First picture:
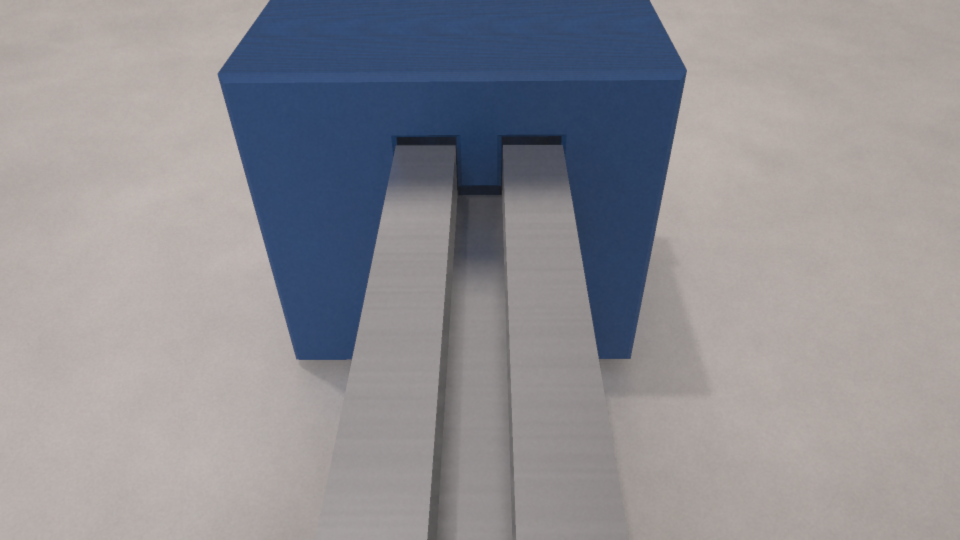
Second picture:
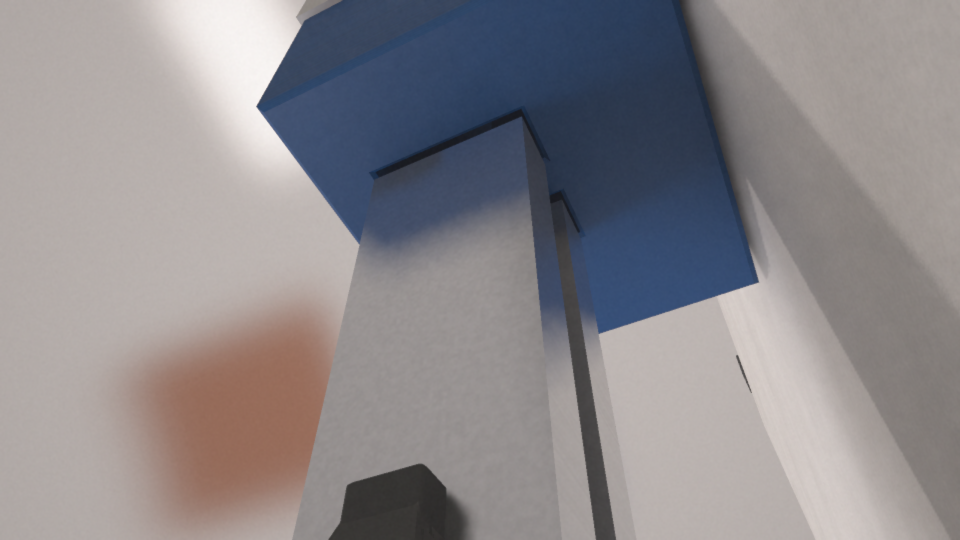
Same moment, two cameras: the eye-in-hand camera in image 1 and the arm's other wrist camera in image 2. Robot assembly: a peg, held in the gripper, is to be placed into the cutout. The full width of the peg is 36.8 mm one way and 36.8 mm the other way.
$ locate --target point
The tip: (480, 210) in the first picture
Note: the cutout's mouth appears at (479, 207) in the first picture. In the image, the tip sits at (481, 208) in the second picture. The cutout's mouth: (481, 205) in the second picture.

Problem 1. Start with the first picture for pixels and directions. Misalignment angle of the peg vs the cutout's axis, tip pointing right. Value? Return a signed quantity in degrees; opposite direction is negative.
0
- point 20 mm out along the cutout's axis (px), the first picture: (479, 260)
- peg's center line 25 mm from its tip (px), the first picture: (479, 279)
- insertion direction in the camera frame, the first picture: [0.01, -0.65, 0.76]
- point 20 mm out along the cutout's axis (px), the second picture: (481, 257)
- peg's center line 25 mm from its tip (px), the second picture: (481, 275)
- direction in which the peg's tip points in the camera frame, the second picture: [0.00, -0.64, 0.77]
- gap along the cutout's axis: 1.3 mm
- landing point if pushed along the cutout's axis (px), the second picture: (481, 205)
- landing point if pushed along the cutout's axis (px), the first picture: (480, 207)
